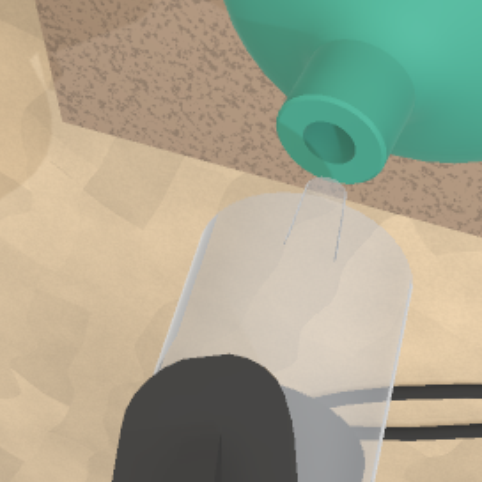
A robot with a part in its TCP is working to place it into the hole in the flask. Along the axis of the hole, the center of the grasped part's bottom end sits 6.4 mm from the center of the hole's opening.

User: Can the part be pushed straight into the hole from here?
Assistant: Not yet. Swing the part's tail end 9° left and 7° away from the camera, pivoting on its leading end. Shift the part 2 mm left. Then push it straight in.
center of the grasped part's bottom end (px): (325, 192)
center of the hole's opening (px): (329, 143)
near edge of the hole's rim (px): (338, 126)
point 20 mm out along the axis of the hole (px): (253, 280)
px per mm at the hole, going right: 9.5
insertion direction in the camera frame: [0.39, -0.72, 0.57]
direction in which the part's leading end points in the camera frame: [0.20, -0.72, 0.66]
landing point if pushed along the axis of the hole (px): (348, 150)
